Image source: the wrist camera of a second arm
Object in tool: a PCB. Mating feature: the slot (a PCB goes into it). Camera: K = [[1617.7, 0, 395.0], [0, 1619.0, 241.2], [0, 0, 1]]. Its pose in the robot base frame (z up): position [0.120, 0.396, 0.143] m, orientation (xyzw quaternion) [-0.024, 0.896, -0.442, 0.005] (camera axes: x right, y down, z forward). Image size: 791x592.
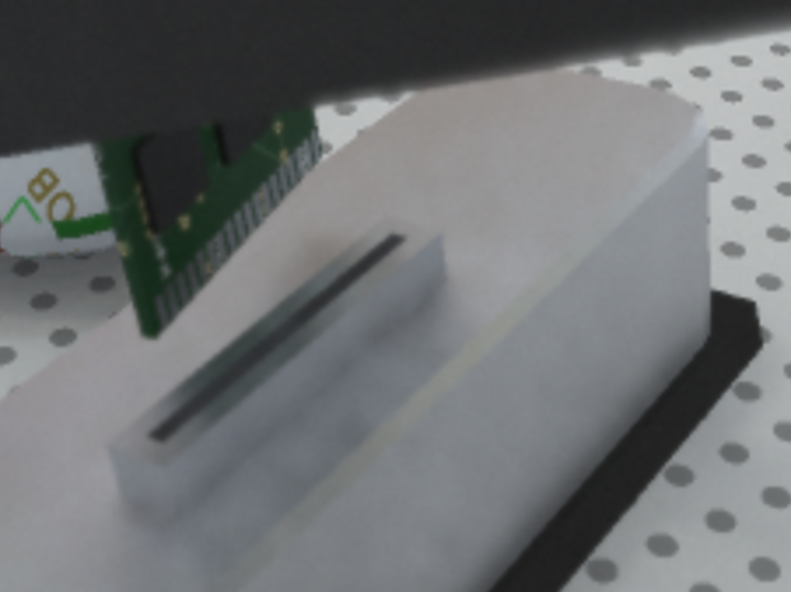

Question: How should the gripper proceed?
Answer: Roll the PCB 13° clockwise, as seen from its back end. Move the PCB 3 mm right and 16 mm towards the camera. Then slide it straight in.
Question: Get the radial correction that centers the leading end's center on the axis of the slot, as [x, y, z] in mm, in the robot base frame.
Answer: [-6.4, 15.3, 2.2]
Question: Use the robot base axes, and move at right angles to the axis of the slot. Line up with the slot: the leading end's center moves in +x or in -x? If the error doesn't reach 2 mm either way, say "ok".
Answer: -x
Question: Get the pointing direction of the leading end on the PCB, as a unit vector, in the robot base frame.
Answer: [-0.15, 0.11, -0.98]
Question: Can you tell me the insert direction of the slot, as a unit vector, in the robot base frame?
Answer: [-0.13, 0.09, -0.99]
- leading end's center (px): (240, 241)
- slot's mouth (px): (286, 329)
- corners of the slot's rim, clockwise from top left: (145, 436), (392, 232), (408, 237), (162, 443)
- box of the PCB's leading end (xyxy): [142, 156, 323, 341]
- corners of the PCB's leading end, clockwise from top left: (310, 156), (323, 157), (156, 341), (142, 339)
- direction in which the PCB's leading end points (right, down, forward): [0.14, 0.85, 0.51]
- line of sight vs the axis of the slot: 56°
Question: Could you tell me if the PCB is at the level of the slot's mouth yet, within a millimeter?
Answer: yes
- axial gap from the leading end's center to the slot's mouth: 1 mm
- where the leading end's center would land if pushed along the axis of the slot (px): (241, 248)
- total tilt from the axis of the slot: 2°
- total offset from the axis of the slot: 17 mm
